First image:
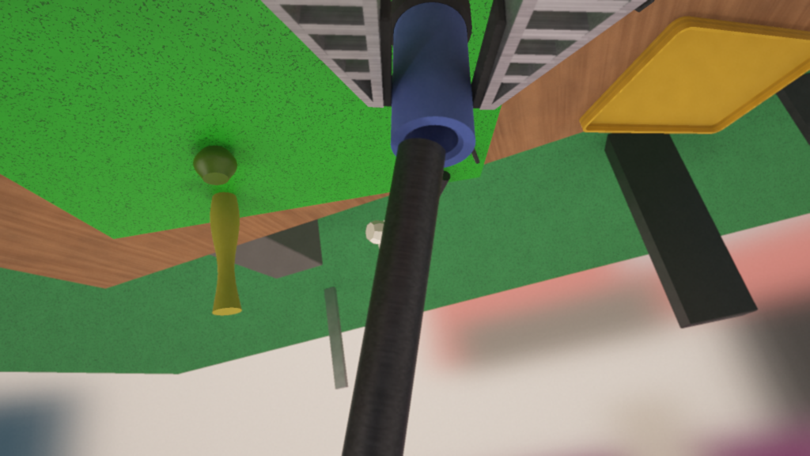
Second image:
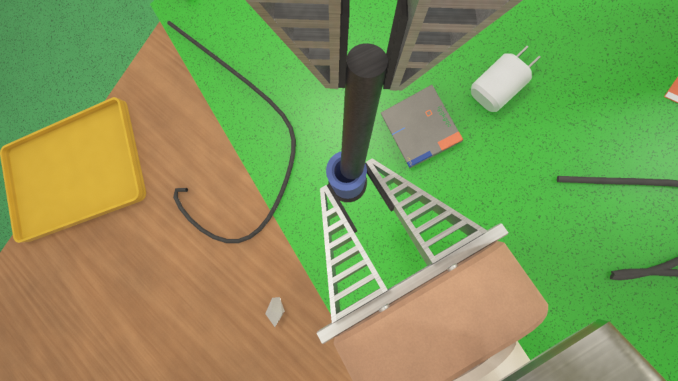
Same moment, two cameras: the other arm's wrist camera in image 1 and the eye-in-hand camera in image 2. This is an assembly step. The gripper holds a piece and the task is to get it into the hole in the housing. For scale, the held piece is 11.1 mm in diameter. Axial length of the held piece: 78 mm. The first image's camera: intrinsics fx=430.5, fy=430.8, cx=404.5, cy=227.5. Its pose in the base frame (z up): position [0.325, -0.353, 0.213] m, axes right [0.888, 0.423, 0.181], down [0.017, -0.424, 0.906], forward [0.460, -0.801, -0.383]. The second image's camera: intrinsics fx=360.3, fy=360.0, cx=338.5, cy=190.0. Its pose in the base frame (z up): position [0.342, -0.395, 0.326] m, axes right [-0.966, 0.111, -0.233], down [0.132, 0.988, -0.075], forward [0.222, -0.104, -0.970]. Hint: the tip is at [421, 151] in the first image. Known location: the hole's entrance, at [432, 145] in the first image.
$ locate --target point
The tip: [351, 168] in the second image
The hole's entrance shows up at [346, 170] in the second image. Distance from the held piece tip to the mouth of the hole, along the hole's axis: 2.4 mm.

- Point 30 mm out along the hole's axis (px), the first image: [435, 266]
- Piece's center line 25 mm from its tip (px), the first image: [404, 256]
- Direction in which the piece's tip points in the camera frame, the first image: [0.15, -0.93, 0.32]
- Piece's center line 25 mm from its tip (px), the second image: [355, 145]
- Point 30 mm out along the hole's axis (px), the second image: [344, 156]
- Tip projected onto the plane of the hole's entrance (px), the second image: [352, 169]
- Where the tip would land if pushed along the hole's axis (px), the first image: [421, 142]
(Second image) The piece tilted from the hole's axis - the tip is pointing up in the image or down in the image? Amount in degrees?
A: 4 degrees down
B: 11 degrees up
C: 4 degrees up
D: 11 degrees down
D
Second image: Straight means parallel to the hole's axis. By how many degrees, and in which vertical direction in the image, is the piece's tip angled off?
11° down
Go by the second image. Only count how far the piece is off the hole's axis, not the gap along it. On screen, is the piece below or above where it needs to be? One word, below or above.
above
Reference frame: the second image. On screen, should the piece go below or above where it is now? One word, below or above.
below
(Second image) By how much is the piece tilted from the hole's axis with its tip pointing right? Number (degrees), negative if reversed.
-3
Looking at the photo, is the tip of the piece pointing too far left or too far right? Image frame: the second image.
It's pointing too far left.
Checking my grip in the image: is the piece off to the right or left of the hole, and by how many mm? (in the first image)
Left, 3 mm
